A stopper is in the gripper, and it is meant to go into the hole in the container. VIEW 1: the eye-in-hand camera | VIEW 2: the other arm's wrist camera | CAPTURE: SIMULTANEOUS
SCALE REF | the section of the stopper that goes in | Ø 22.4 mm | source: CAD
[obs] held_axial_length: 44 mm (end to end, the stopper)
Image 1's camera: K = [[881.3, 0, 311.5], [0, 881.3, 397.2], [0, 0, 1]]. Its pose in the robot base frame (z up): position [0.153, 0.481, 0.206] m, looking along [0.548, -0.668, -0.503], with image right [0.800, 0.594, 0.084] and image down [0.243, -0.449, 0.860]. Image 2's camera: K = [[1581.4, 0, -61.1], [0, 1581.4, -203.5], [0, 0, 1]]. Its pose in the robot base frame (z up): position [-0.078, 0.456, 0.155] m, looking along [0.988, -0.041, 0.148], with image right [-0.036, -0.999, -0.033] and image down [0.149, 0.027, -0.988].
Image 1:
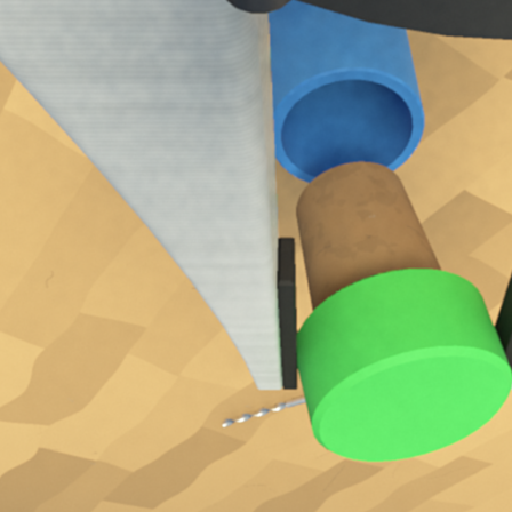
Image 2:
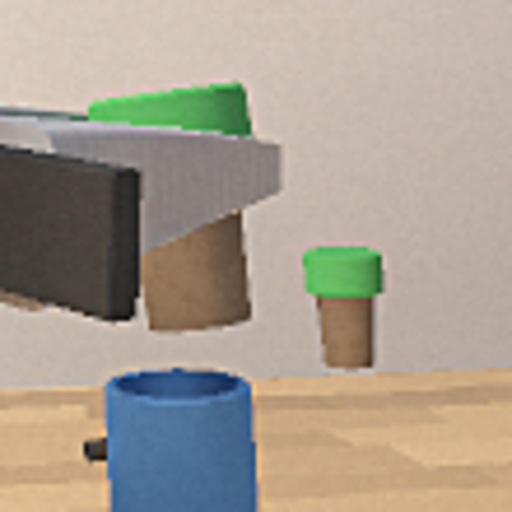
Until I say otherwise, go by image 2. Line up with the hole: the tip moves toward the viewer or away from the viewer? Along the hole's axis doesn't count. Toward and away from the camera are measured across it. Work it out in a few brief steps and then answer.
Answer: Image 2: tip at (200, 323), hole at (177, 383)
Image 1: tip at (350, 204), hole at (347, 133)
Let g be the gap along the axis, d the offset away from image 2's camera, and s the offset to the right in image 2
s ≈ 5.0 mm
In image 2 it looks 10.9 mm out along the axis: 0.98 g + 0.21 d = 10.9
In image 1 it looks -1.3 mm across the axis (right is positive): 0.57 d - 0.82 s = -1.3
Solving: g = 10.1 mm, d = 4.9 mm
Answer: Toward

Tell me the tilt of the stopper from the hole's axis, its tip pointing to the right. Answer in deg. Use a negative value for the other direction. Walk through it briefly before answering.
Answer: Tip at (200, 323)
30 mm back along its center line: (175, 164)
If it were straight, that would be at (191, 163)
The difference has a component of 15.9 px to the left
At about 5.16 px/mm, that's 15.9 / 5.16 = 3.1 mm
Its back end leans asin(3.1 / 30) = 6° that way, so its tip points to the right
Answer: 6

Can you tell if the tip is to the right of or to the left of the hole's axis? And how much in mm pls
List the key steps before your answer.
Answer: Tip at (200, 323), hole at (177, 383)
Gap along the axis ≈ 10.0 mm
Pushed straight in, it lands at (203, 377)
Its miss has a component of 26.8 px to the right
Scale that way ≈ 5.32 px/mm
Offset = 26.8 / 5.32 = 5.0 mm
Answer: 5.0 mm right

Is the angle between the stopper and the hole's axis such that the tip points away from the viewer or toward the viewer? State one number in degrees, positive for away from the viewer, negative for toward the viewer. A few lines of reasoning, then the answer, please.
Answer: If it were straight, the stopper would be seen about 80° from end-on
It's seen about 83° from end-on
Its back end leans 83 - 80 = 3° away from the viewer, so its tip points toward the viewer
Answer: -3
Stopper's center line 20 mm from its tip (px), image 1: (376, 290)
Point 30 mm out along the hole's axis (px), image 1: (366, 267)
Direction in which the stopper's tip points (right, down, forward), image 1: [-0.20, -0.83, 0.52]
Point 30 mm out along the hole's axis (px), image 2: (168, 220)
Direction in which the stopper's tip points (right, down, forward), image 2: [0.13, 0.97, -0.22]
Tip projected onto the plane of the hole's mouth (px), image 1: (344, 163)
